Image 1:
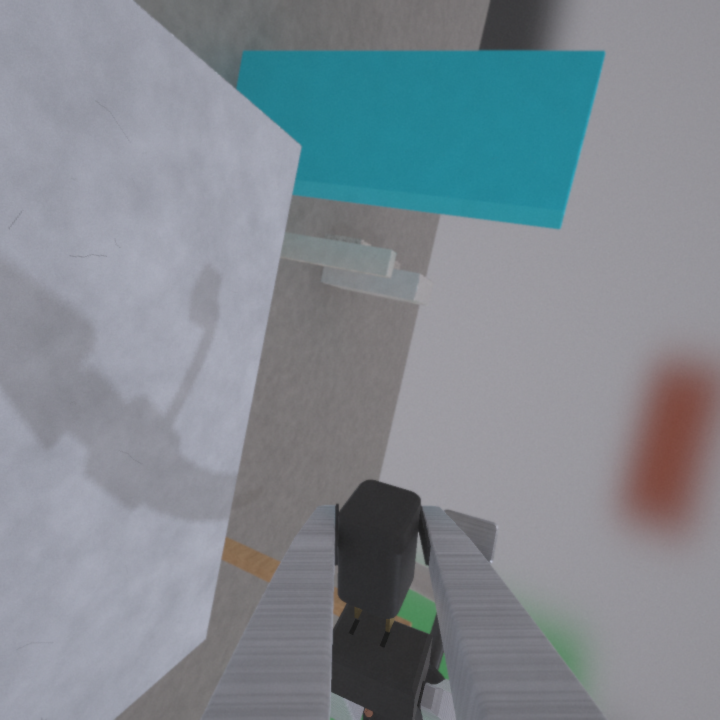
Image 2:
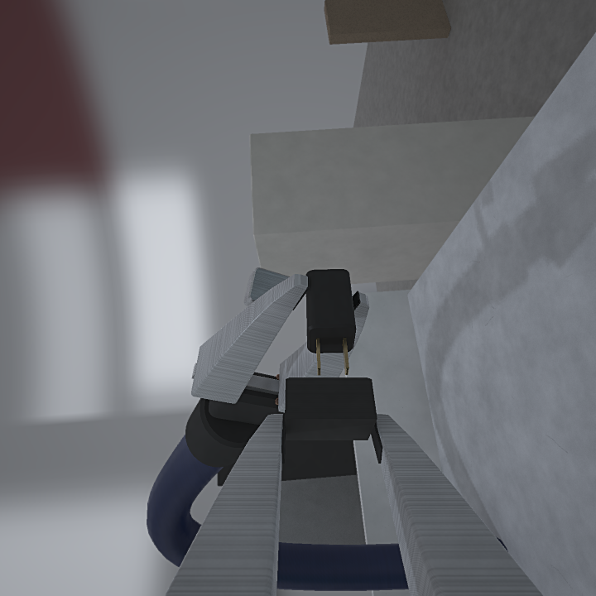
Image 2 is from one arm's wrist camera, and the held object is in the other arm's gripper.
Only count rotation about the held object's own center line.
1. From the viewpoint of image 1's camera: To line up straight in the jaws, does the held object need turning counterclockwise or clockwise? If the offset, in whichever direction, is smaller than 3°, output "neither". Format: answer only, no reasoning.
counterclockwise
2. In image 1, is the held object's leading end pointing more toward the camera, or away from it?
away
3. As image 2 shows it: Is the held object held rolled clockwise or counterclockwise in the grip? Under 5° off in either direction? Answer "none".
counterclockwise
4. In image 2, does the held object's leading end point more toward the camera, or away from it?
toward
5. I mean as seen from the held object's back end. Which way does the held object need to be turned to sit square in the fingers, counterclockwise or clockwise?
counterclockwise
